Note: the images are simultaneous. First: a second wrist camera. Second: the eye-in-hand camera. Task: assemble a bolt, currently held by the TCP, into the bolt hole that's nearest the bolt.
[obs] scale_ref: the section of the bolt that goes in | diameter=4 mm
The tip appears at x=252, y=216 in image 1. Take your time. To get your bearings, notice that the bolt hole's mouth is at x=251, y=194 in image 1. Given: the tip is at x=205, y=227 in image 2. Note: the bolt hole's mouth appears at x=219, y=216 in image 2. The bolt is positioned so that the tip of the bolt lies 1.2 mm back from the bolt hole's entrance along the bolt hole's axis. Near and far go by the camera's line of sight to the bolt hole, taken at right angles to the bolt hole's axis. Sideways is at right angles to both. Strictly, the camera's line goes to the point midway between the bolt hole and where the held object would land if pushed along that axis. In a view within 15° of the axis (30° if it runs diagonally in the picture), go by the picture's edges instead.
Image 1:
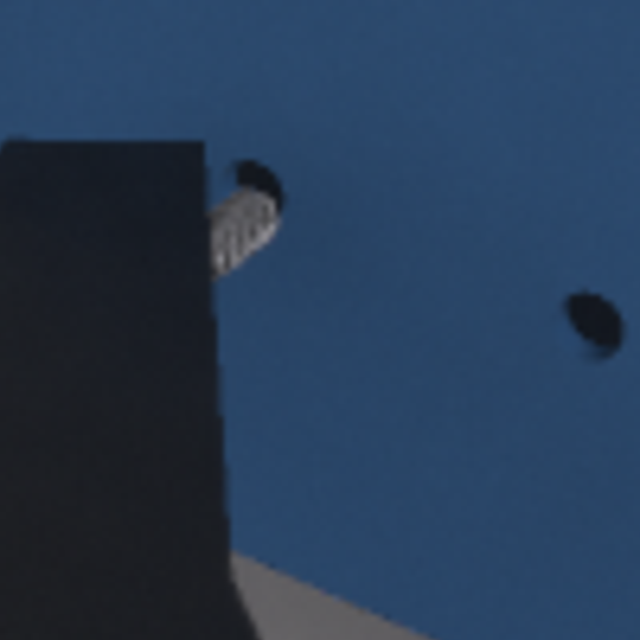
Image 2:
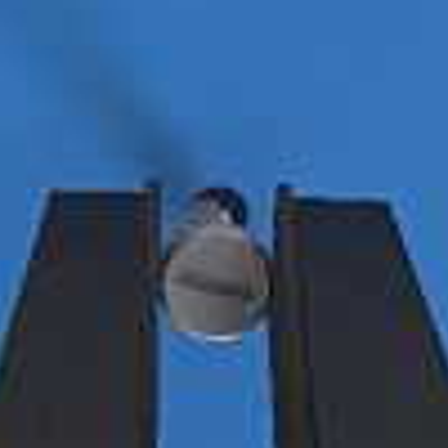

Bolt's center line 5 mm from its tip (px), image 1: x=219, y=241
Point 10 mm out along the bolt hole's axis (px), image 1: x=183, y=244
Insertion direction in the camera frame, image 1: [0.39, -0.31, 0.87]
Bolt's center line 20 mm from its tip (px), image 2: x=215, y=282
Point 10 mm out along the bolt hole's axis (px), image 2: x=224, y=241
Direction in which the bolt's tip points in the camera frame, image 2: [0.04, -0.06, 1.00]
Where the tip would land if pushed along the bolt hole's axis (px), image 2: x=204, y=224
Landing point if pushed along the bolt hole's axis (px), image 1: x=260, y=210
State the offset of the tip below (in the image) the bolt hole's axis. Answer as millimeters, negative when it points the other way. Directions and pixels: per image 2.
0.6
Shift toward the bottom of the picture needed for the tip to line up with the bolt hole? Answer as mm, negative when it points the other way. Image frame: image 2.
-0.6
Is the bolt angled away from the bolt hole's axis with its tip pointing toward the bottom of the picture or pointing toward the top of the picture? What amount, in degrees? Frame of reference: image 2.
0°
